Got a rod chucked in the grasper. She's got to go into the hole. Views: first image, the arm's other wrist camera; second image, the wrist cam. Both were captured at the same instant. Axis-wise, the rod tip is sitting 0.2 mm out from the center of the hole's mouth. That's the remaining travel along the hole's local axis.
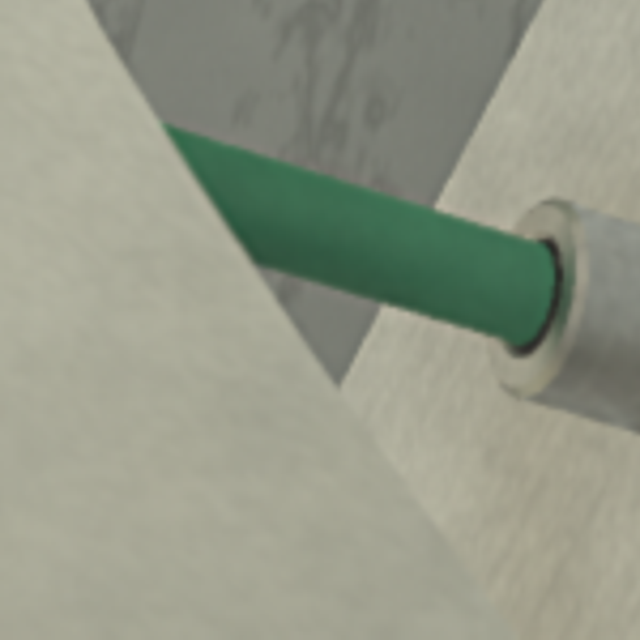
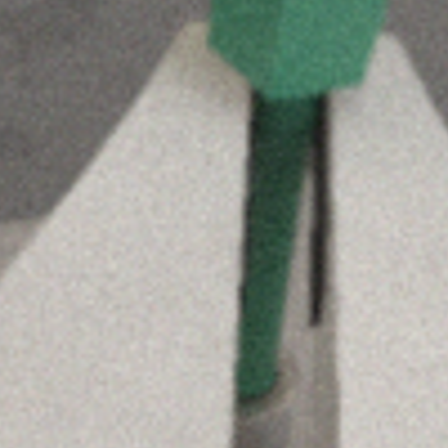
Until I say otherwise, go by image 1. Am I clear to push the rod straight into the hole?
Yes. It's lined up and straight, so push it straight in.
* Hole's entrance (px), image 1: x=529, y=294
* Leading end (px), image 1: x=527, y=293
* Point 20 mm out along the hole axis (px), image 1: x=139, y=173
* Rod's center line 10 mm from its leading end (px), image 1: x=336, y=233
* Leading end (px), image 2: x=249, y=371
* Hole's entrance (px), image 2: x=248, y=372
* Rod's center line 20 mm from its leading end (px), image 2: x=272, y=211
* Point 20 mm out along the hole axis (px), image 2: x=271, y=213
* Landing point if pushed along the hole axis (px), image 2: x=249, y=372
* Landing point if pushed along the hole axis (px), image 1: x=530, y=294
